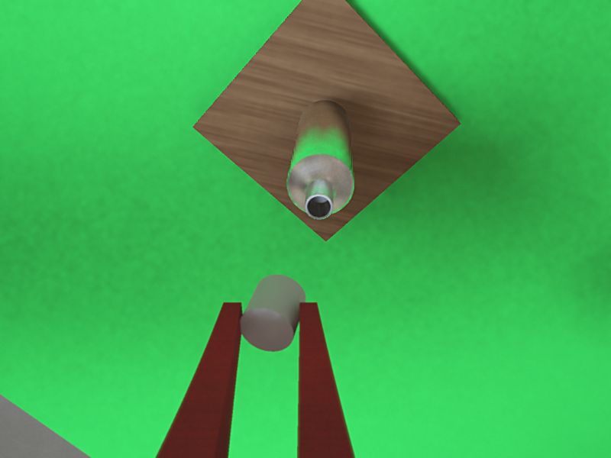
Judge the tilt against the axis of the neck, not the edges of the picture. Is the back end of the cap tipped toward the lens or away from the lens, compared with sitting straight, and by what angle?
Away from the lens, 3.1°
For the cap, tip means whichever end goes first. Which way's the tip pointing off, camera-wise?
Toward the camera.
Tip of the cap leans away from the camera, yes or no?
No
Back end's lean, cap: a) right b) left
b
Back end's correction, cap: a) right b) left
a
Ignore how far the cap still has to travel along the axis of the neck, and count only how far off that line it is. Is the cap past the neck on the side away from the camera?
Yes
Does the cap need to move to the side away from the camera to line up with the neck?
No
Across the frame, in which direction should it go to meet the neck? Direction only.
right
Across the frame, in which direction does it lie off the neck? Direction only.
left
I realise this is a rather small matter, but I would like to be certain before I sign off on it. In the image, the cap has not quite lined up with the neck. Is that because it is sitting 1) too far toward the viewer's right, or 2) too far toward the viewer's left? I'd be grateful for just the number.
2
